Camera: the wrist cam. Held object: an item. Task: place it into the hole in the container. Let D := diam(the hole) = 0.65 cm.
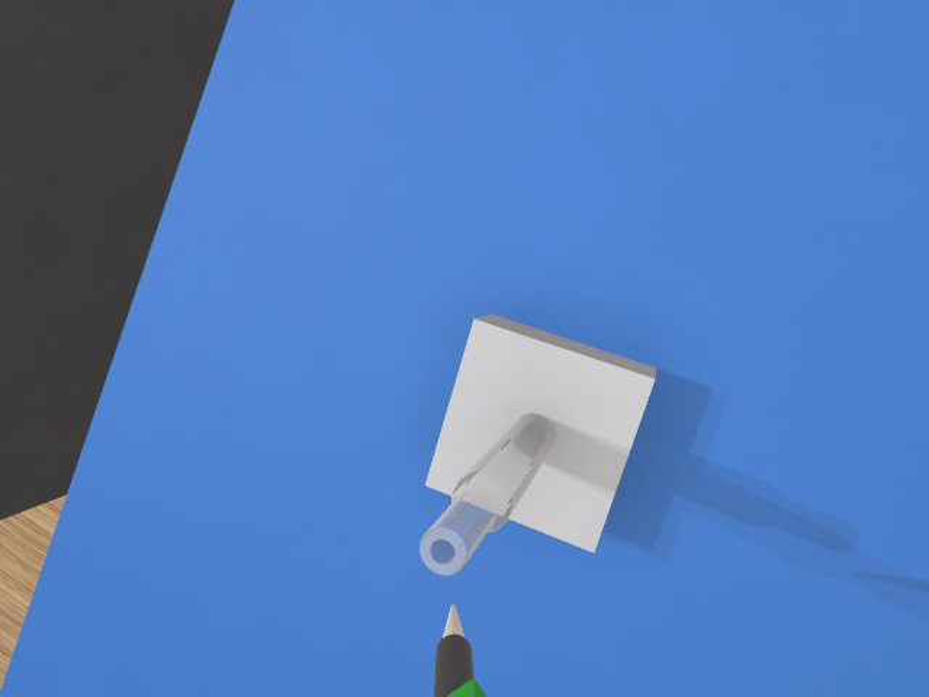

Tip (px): [453, 606]
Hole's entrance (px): [442, 552]
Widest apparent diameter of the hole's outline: 26 px
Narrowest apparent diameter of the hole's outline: 23 px
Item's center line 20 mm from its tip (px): [453, 635]
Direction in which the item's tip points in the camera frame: [-0.01, 0.06, 1.00]
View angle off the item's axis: 16.9 deg
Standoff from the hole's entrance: 2.3 mm
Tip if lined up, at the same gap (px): [439, 555]
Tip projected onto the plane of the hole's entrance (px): [455, 602]

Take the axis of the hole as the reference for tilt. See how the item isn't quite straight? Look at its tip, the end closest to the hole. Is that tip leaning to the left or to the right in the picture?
Left

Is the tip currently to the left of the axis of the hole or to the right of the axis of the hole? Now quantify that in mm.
Right, 3.5 mm

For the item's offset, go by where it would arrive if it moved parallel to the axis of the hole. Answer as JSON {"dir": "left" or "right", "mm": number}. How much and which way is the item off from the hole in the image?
{"dir": "right", "mm": 3.5}

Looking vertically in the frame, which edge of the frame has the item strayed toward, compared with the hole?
The bottom edge

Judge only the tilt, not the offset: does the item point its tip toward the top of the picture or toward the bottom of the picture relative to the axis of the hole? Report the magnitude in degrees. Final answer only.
Down, 10.1 deg

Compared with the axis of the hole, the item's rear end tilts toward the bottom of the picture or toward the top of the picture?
Up
